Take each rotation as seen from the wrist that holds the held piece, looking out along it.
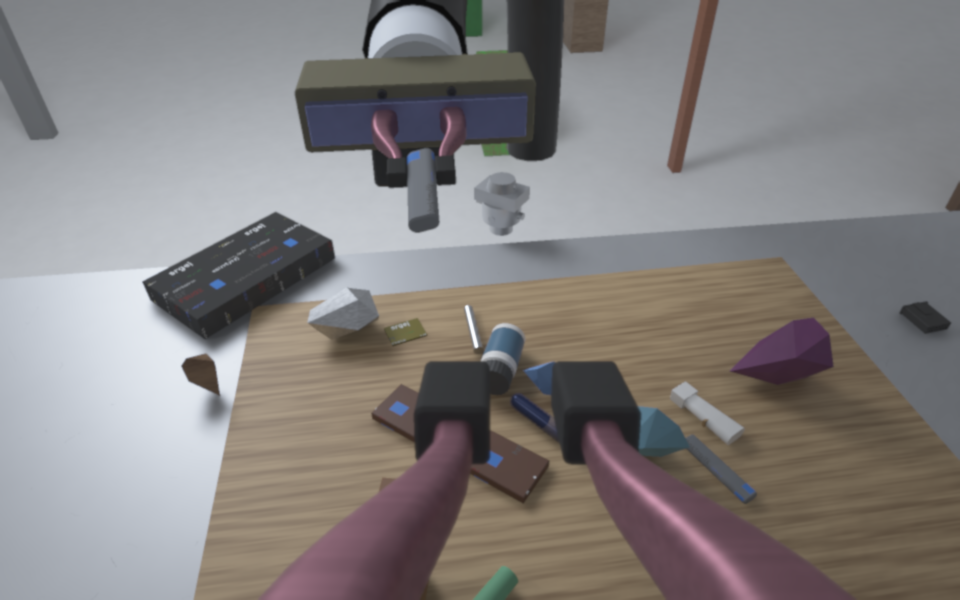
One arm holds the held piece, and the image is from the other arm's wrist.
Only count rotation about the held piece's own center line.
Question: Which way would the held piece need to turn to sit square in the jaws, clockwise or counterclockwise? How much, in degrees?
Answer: Counterclockwise, 12.9°
